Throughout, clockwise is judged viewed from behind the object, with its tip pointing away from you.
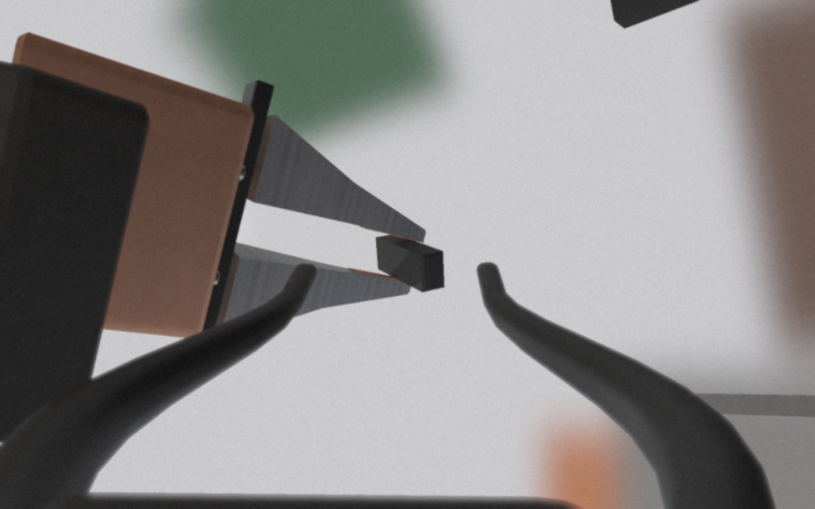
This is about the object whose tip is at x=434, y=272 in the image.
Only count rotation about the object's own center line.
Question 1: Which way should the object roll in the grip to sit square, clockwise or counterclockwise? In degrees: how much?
Counterclockwise, 20.8°

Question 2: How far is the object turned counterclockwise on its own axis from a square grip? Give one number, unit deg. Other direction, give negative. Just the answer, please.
-20.8
